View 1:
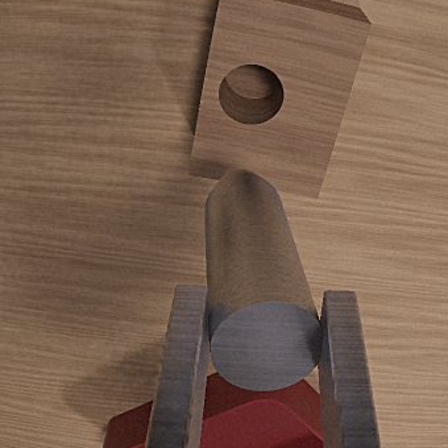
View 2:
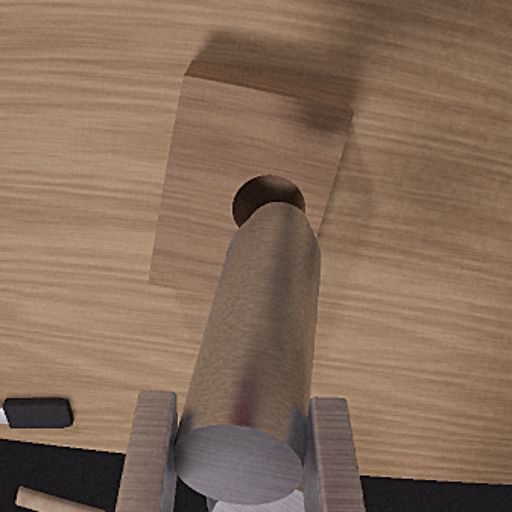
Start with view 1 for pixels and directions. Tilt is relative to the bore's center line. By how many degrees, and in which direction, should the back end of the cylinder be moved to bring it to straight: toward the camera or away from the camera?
8°, away from the camera
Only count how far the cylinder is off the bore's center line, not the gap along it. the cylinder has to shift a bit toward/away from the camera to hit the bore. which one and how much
toward, 17 mm
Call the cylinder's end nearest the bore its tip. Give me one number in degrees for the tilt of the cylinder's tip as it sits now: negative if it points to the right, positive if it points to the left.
+6°
